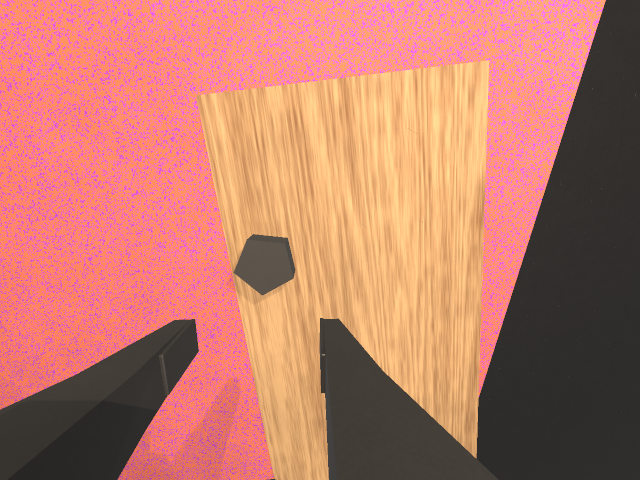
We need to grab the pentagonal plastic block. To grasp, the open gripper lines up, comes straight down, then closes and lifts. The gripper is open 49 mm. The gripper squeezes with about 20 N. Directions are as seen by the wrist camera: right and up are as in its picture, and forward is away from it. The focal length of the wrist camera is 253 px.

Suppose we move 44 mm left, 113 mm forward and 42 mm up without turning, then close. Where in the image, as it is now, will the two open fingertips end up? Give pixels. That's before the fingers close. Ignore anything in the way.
[209, 234] and [267, 234]

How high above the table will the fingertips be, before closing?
9 mm

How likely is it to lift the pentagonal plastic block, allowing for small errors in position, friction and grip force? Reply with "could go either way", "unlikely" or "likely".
unlikely

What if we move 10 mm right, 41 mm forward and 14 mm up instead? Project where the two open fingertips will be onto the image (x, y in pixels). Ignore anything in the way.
[249, 282] and [336, 281]

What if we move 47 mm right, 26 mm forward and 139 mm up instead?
[315, 38] and [412, 40]

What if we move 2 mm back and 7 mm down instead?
[195, 353] and [319, 352]
